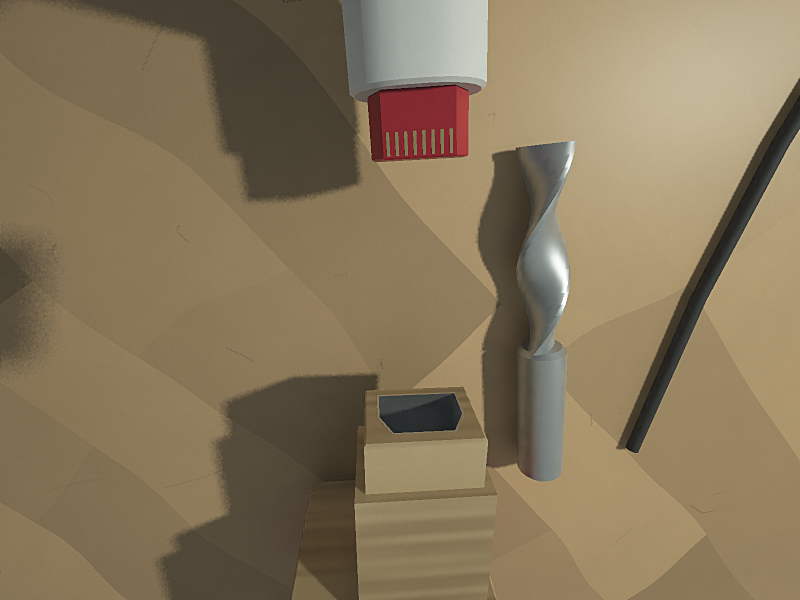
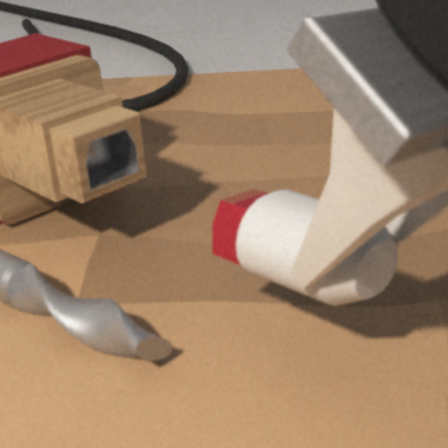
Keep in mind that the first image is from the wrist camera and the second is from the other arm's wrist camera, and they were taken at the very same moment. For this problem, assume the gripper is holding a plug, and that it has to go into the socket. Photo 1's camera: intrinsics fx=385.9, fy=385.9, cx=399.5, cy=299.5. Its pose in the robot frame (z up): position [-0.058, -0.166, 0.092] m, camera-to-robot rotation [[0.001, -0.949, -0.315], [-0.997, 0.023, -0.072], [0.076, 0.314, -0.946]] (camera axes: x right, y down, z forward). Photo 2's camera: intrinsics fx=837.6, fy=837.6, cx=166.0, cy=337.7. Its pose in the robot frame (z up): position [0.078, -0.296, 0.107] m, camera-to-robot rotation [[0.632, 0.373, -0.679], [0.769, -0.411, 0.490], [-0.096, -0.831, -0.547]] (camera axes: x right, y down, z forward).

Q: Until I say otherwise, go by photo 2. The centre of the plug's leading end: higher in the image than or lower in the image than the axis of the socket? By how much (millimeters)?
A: lower, 2.8 mm
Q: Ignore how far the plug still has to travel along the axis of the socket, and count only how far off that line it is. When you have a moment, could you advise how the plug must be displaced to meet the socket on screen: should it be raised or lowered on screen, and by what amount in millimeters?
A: Raised, 2.8 mm
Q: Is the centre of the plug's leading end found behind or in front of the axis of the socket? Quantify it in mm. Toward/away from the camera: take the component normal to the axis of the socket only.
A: behind, 2.5 mm
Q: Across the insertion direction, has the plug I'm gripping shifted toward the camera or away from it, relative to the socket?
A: It has shifted away from the camera.
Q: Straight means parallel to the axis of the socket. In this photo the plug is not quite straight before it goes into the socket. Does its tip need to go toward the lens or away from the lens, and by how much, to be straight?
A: Away from the lens, 3°
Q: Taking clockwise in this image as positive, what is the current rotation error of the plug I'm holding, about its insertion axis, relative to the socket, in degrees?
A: +7°
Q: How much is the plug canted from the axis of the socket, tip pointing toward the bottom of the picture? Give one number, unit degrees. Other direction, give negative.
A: 2
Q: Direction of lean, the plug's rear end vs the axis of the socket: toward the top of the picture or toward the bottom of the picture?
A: up
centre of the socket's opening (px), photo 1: (420, 411)
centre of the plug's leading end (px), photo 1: (419, 159)
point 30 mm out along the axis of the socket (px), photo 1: (423, 267)
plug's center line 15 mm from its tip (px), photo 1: (416, 59)
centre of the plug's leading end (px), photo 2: (236, 219)
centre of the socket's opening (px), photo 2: (111, 158)
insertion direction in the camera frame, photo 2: [-0.63, -0.37, 0.68]
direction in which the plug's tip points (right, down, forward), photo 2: [-0.67, -0.35, 0.65]
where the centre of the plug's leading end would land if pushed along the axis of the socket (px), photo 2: (114, 170)
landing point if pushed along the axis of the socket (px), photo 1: (416, 401)
